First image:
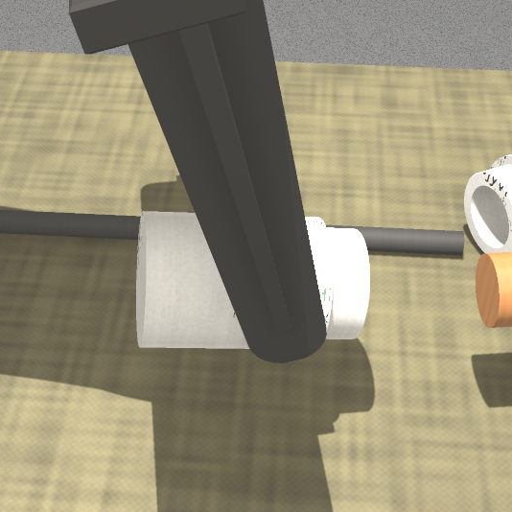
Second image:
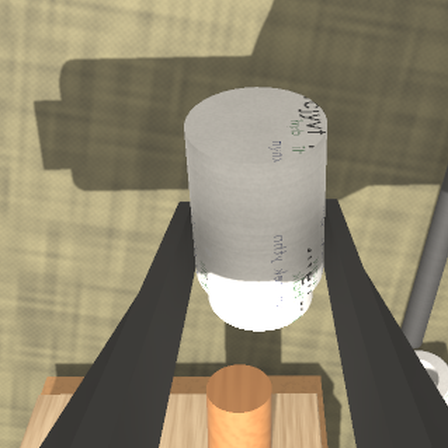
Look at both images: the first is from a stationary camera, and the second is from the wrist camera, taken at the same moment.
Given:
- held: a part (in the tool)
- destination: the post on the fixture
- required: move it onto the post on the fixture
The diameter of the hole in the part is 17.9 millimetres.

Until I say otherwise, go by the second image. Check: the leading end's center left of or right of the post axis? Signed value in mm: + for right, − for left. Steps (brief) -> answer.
Leading end at (260, 291), post at (239, 387)
Gap along the axis ≈ 29.2 mm
Pushed straight on, it lands at (260, 385)
Its miss has a component of 21.4 px right
Scale that way ≈ 3.9 px/mm
Offset = 21.4 / 3.9 = 5.5 mm
=> 5.5
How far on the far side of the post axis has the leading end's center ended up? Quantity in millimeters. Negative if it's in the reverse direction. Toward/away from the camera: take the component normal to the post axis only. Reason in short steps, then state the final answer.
The second image: leading end at (260, 291), post at (239, 387)
The first image: leading end at (353, 284), post at (486, 290)
Let g be the gap along the axis, d the offset away from the second image's camera, and s the offset to the right in the second image
s ≈ 5.5 mm
In the second image it looks 21.7 mm out along the axis: 0.73 g + 0.69 d - 0.01 s = 21.7
In the first image it looks -3.3 mm across the axis (down is positive): 0.71 d - 0.71 s = -3.3
Solving: g = 29.0 mm, d = 0.9 mm
=> 0.9
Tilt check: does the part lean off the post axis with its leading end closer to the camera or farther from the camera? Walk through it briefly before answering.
If it were straight, the part would be seen about 53° from end-on
It's seen about 45° from end-on
Its tail end leans 53 - 45 = 8° closer to the camera, so its leading end points farther from the camera
=> farther
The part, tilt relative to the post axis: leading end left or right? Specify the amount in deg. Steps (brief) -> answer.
Leading end at (260, 291)
30 mm back along its center line: (257, 193)
If it were straight, that would be at (260, 183)
The difference has a component of 3.2 px left
At about 4.45 px/mm, that's 3.2 / 4.45 = 0.7 mm
Its tail end leans asin(0.7 / 30) = 1° that way, so its leading end points right
=> 1° right
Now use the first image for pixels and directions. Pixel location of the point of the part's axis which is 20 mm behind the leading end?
(268, 282)
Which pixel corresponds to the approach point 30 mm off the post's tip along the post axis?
(354, 298)
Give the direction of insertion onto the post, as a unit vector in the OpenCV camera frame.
[1.00, -0.06, 0.04]
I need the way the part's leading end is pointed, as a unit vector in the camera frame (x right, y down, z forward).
[0.99, 0.03, 0.15]
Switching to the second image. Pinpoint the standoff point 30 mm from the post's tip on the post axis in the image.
(237, 291)
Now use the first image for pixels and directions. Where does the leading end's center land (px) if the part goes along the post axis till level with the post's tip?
(479, 276)
